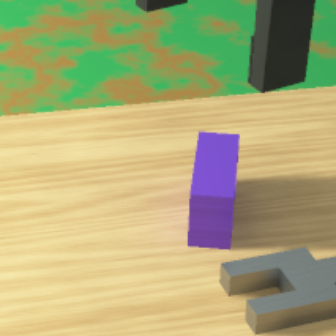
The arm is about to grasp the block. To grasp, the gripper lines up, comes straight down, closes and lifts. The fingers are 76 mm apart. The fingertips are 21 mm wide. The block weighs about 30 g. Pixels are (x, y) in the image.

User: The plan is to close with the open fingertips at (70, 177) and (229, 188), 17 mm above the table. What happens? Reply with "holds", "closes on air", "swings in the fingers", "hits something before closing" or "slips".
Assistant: hits something before closing
